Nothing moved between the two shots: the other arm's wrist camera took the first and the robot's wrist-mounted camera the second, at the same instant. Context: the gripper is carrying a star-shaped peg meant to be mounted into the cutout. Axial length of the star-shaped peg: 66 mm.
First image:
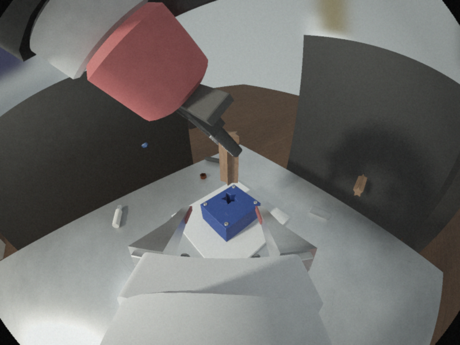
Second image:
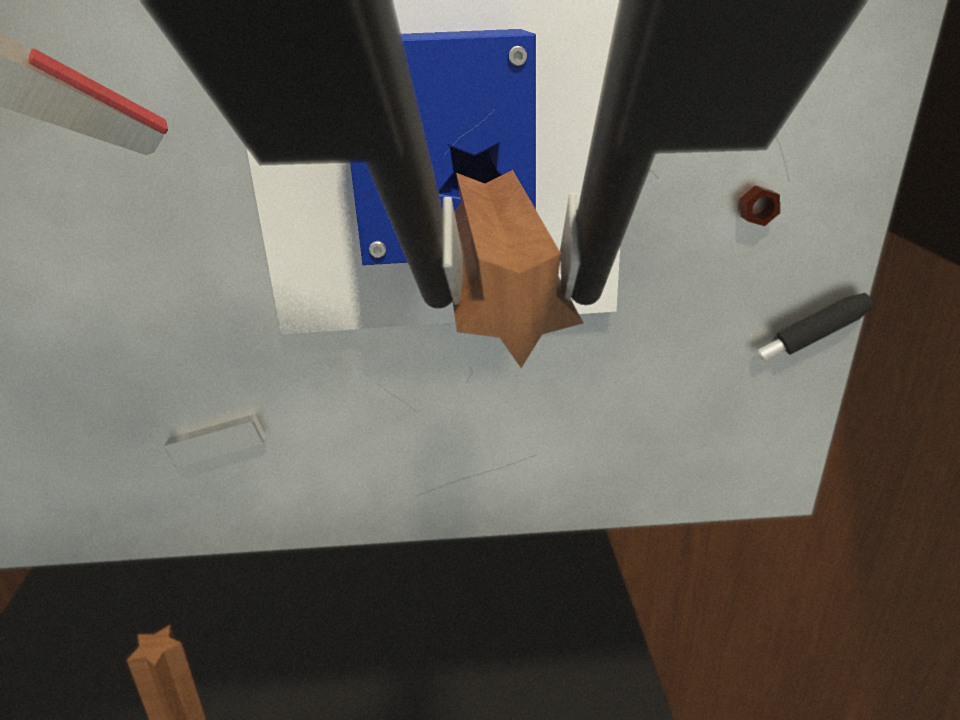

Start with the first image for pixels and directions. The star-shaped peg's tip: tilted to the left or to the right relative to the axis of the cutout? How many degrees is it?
0°
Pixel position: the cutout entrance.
[229, 198]
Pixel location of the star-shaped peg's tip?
[229, 180]
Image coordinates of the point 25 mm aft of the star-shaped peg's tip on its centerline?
[229, 164]
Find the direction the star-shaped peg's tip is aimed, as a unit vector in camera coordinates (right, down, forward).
[0.02, 0.81, 0.58]
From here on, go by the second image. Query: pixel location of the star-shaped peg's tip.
[485, 209]
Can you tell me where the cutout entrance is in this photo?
[475, 179]
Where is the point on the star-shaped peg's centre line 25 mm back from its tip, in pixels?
[496, 238]
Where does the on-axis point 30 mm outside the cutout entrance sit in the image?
[484, 205]
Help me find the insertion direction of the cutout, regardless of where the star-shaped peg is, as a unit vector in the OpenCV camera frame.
[-0.09, -0.46, 0.89]
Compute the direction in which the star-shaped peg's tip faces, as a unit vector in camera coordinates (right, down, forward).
[-0.09, -0.46, 0.88]
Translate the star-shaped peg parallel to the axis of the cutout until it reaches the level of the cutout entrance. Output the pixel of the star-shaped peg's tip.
[475, 179]
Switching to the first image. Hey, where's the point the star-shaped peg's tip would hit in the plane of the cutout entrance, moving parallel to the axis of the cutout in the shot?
[229, 198]
